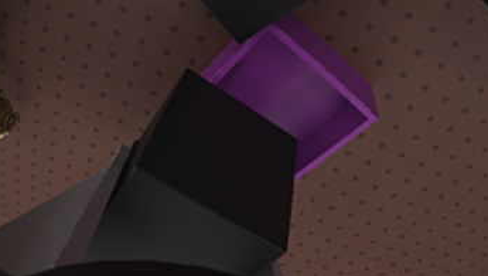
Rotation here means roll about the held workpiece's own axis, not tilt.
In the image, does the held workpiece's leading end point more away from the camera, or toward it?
Away

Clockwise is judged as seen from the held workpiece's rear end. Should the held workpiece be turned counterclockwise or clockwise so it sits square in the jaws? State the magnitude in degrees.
0 degrees
